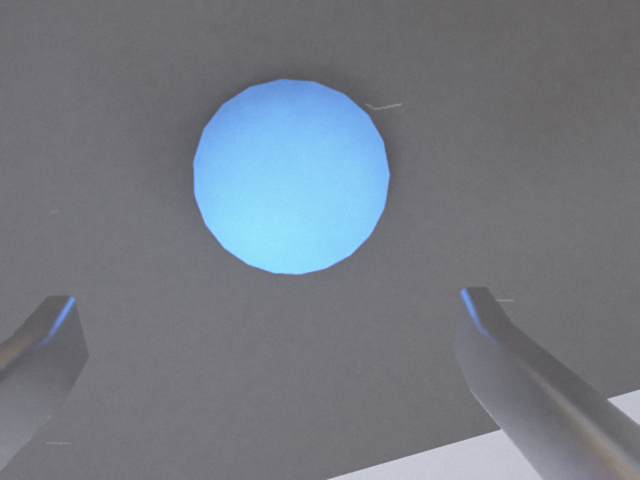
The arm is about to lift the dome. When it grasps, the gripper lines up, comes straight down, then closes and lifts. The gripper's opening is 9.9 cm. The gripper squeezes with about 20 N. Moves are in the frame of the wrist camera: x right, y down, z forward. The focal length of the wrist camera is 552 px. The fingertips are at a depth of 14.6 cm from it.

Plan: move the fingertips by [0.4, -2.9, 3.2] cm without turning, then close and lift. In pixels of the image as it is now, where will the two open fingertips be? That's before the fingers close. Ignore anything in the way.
[137, 221] and [443, 216]

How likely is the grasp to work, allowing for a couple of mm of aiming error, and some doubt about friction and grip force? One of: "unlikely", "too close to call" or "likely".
unlikely
